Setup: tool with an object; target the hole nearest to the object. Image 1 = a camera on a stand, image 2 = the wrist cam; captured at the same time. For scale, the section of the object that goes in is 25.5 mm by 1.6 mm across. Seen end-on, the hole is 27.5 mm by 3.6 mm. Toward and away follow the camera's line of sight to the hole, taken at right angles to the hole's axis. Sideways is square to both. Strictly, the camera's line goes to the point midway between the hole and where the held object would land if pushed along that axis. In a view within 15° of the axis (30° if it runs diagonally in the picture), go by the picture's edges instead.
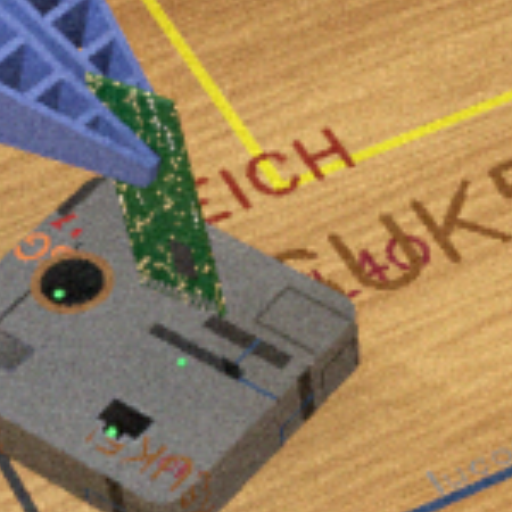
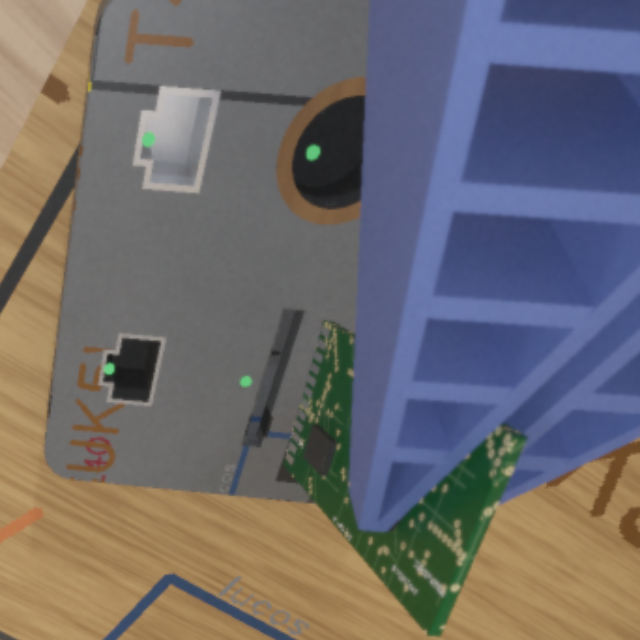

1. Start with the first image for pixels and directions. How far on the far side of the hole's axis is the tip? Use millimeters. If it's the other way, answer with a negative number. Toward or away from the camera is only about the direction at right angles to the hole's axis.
4.7
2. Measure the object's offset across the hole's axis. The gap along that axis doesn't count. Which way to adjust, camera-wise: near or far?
Near.
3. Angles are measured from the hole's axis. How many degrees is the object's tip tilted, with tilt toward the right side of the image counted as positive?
4°
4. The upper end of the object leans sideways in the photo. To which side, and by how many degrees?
Left, 4°
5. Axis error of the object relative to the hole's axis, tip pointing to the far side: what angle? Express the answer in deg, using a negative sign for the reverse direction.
-10
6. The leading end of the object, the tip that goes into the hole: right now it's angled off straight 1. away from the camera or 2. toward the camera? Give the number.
2
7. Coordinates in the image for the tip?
[184, 300]
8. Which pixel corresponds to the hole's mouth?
[195, 349]
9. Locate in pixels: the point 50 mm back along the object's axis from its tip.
[137, 120]
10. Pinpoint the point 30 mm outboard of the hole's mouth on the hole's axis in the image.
[180, 262]
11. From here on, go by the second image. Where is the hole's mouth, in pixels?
[272, 383]
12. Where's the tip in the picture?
[306, 396]
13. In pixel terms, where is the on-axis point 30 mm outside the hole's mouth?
[303, 465]
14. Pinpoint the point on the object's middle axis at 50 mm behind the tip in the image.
[439, 513]
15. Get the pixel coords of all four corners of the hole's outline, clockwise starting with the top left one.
[285, 310], [305, 312], [260, 448], [243, 446]
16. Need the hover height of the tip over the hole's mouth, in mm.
12.4 mm
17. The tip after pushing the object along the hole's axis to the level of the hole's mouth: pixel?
[293, 365]
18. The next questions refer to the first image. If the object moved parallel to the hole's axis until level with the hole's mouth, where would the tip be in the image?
[190, 335]
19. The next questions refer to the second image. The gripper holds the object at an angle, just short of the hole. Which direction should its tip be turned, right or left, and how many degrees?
Right, 10 degrees
